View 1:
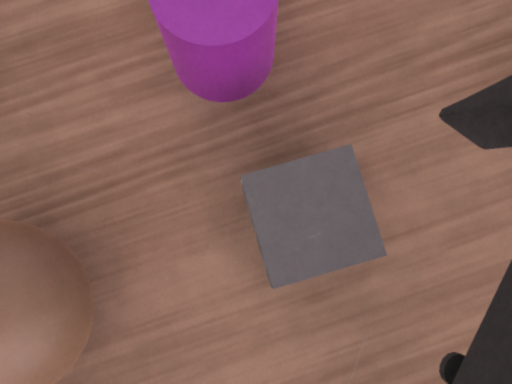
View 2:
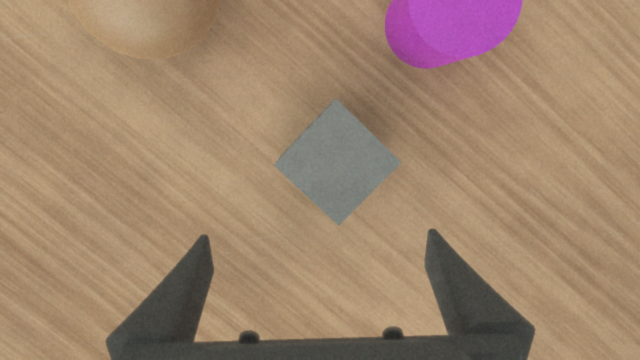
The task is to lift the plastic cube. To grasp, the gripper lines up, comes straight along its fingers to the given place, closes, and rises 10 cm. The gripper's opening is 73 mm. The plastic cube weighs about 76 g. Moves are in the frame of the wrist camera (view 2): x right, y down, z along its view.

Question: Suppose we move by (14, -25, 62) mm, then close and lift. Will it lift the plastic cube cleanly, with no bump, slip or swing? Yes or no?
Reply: No

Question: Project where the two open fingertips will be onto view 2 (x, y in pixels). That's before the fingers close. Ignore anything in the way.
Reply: (270, 178) and (425, 174)

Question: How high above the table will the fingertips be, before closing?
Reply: 51 mm

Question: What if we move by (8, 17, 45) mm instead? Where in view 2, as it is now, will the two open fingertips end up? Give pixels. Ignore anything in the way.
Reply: (253, 275) and (421, 271)

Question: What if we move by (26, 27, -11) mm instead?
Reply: (285, 343) and (515, 337)

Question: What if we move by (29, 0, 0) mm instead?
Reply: (297, 253) and (511, 247)
